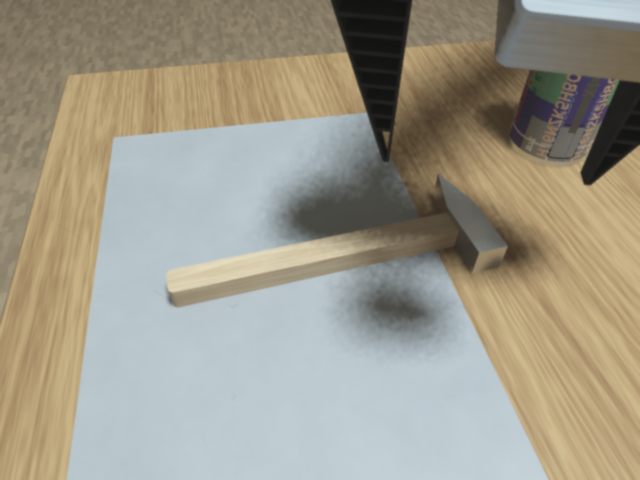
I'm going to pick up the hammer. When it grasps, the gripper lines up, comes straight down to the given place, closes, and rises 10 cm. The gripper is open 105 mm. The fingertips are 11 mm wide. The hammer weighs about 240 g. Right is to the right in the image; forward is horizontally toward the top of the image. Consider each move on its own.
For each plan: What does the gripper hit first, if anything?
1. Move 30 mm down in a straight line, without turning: Nothing
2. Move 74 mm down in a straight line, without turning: The hammer
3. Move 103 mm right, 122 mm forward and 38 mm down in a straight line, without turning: Nothing
